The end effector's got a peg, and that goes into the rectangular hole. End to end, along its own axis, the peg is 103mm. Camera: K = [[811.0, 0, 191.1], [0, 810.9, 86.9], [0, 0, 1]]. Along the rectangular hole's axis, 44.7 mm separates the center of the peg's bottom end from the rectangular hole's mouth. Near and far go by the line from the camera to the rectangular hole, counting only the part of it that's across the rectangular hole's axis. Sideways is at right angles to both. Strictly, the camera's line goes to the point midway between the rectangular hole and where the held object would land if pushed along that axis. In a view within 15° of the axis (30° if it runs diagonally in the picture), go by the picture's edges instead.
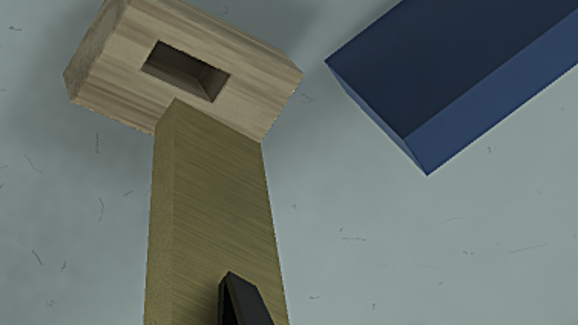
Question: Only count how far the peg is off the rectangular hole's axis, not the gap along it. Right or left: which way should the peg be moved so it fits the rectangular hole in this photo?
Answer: right
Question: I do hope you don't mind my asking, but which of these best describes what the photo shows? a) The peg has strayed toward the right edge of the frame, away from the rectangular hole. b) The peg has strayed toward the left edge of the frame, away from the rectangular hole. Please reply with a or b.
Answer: b
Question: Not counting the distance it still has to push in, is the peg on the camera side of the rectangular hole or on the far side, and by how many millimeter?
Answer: On the camera side, 5 mm.
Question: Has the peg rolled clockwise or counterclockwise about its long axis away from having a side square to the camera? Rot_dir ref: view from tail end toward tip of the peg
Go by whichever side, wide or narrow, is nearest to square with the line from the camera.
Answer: Clockwise
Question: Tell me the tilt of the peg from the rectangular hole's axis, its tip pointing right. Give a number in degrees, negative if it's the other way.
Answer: 13
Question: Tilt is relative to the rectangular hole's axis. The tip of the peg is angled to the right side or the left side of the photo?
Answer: It is angled to the right side.
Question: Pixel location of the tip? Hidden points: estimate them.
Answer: [207, 132]
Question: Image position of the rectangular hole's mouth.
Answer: [186, 73]
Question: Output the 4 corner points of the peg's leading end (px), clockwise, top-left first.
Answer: [176, 100], [254, 142], [237, 163], [160, 122]
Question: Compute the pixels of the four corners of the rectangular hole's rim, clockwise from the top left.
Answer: [158, 40], [231, 75], [213, 104], [140, 71]
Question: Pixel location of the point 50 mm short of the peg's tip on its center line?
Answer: [214, 248]
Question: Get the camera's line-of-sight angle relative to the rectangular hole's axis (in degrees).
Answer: 29°
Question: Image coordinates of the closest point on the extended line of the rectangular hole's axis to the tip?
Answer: [226, 138]
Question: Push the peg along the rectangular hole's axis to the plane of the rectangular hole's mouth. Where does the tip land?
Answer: [170, 67]
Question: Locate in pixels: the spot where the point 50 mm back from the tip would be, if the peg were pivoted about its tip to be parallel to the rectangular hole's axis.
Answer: [268, 238]
